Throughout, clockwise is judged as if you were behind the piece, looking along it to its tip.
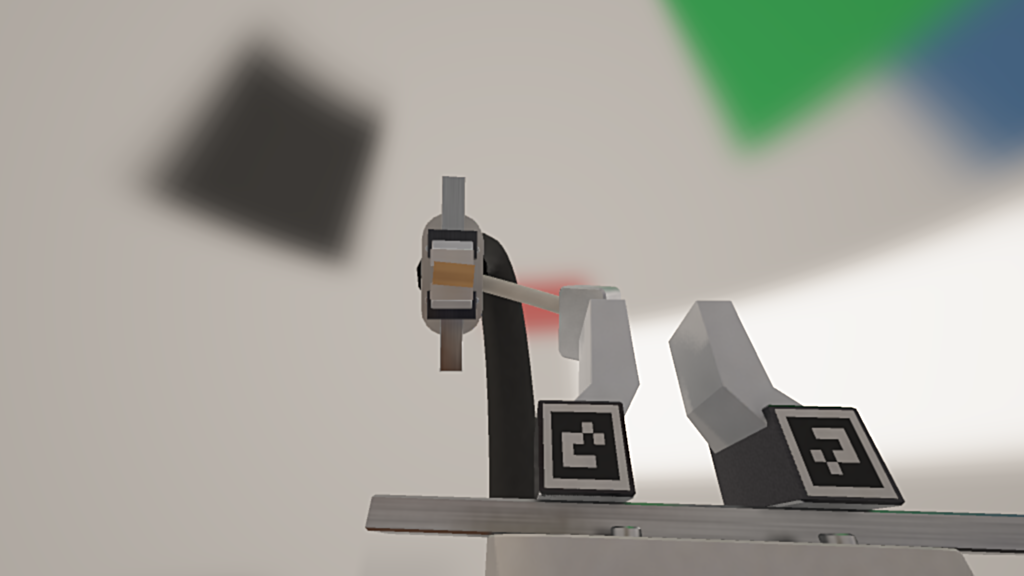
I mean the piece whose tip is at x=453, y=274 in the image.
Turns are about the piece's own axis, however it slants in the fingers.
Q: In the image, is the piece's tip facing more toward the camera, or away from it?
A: toward
